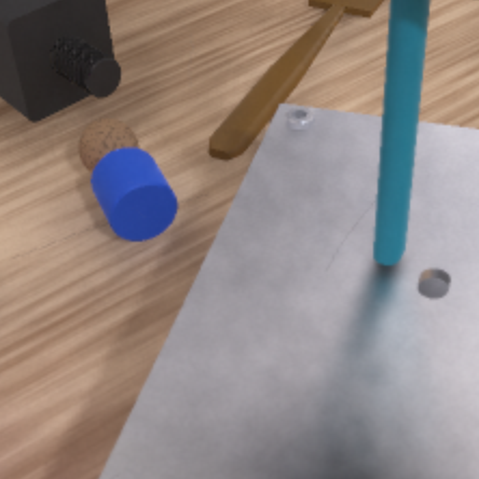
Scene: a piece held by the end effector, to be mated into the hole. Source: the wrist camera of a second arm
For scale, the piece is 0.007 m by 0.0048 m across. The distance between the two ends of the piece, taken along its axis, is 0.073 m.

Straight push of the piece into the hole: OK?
No. Twist the piece 7° counterclockwise, as seen from its upper end. Move the piece 7.9 mm right and 5.1 mm toward the camera. Then push it straight in.
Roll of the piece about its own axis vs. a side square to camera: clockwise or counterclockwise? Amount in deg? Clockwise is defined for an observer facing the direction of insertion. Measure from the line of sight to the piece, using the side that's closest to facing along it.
15° clockwise
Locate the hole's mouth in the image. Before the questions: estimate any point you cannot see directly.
(434, 283)
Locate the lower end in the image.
(389, 251)
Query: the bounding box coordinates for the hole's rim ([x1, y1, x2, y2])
[417, 268, 450, 298]
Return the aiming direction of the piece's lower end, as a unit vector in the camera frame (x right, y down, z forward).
[0.03, 0.69, 0.73]
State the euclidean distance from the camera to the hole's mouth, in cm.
16.2 cm
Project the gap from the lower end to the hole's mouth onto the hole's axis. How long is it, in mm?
1.6 mm
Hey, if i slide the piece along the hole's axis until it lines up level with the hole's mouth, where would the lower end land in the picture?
(388, 258)
